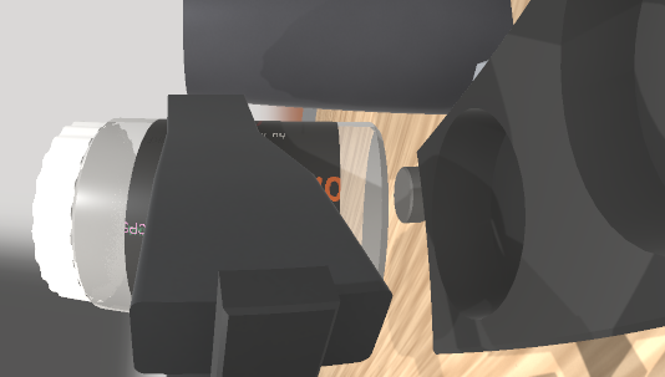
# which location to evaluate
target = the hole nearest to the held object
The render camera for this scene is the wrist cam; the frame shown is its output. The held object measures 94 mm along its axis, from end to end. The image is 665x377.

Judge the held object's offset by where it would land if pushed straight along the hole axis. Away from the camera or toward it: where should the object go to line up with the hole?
Toward it
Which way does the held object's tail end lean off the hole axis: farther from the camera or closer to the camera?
Farther
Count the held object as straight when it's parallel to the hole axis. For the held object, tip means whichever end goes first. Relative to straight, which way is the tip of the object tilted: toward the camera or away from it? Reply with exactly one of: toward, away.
toward
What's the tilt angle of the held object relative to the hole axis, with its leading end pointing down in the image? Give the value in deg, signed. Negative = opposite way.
+3
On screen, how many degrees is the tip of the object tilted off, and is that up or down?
3°, down
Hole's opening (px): [470, 214]
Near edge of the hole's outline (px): [525, 208]
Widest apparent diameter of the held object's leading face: 194 px
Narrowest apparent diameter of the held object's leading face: 26 px
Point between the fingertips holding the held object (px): [203, 201]
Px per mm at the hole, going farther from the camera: 1.4
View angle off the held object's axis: 83°
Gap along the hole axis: 31.6 mm
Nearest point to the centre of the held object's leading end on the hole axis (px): [375, 219]
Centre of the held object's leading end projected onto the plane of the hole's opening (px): [467, 221]
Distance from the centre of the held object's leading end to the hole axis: 3.3 mm
